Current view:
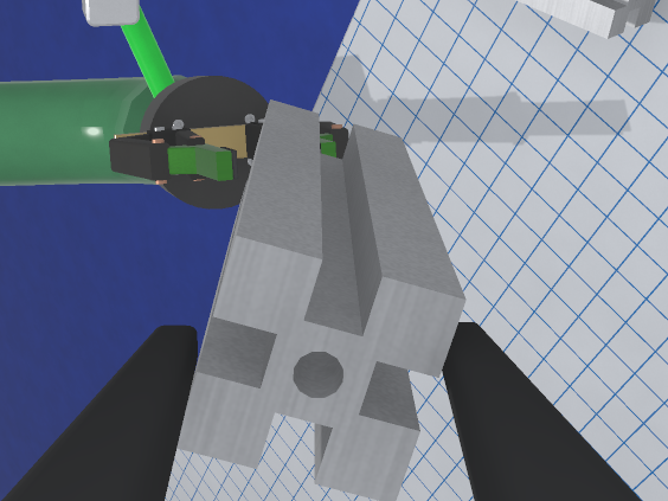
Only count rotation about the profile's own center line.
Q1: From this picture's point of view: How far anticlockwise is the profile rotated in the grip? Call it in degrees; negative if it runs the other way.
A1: -17

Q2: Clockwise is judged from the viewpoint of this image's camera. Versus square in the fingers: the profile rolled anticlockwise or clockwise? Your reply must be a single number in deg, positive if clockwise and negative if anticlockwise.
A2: 17

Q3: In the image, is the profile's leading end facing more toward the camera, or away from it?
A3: Away
